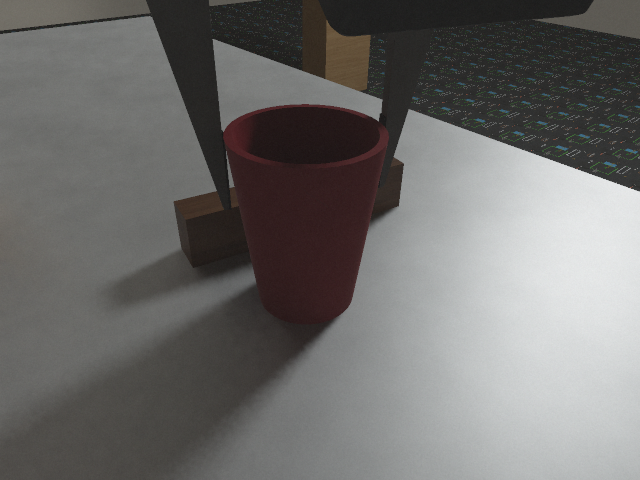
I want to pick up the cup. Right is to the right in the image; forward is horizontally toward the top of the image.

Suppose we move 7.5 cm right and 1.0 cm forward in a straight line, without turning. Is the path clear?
No
